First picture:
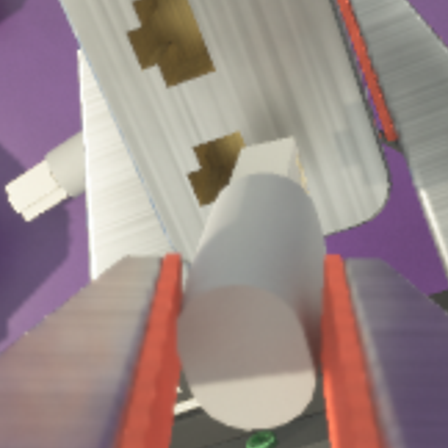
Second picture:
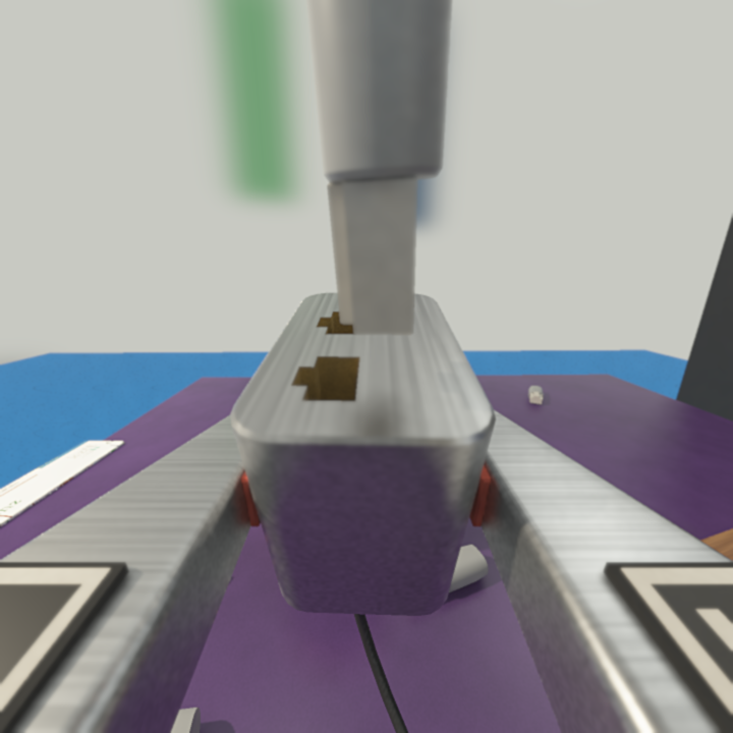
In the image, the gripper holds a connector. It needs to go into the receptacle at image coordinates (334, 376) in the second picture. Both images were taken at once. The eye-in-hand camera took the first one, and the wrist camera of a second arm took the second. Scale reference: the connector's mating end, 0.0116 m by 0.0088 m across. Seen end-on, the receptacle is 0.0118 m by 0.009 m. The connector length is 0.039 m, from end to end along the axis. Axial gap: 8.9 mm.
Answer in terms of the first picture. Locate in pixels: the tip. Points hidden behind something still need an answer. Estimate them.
[279, 184]
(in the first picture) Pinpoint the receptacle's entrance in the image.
[231, 178]
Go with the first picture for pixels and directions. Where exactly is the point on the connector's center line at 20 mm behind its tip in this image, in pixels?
[265, 255]
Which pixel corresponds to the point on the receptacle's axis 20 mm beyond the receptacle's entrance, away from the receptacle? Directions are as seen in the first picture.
[218, 241]
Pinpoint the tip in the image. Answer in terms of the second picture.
[386, 317]
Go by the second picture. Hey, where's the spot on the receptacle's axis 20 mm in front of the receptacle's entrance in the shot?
[324, 221]
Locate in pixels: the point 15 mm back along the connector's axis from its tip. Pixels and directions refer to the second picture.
[384, 179]
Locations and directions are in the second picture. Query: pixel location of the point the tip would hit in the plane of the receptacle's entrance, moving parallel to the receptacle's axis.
[384, 376]
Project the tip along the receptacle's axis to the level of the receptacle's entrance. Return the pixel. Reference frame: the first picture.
[281, 160]
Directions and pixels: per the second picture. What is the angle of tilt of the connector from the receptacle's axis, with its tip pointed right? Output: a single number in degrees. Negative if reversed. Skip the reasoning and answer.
3
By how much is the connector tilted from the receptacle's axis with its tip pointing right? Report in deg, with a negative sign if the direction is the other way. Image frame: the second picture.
3
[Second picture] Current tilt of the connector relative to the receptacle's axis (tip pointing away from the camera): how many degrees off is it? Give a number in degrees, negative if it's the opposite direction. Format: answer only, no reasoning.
-1
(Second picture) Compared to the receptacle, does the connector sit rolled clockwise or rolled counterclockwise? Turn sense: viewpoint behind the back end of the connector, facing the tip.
Clockwise
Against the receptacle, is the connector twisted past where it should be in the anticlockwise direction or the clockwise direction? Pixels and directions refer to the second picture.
clockwise
